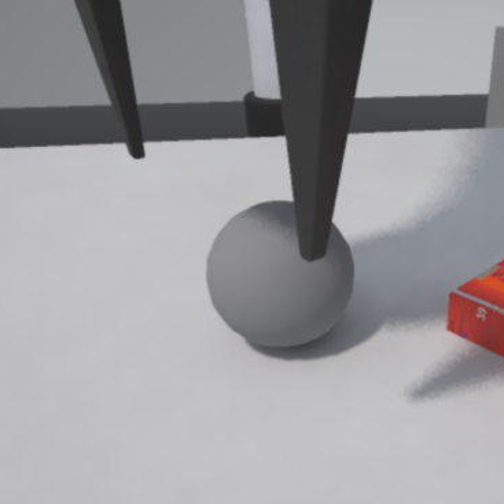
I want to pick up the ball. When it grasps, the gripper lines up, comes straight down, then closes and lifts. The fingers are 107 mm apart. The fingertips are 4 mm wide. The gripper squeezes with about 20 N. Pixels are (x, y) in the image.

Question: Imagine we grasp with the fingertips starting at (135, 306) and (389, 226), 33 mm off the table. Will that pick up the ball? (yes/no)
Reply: yes
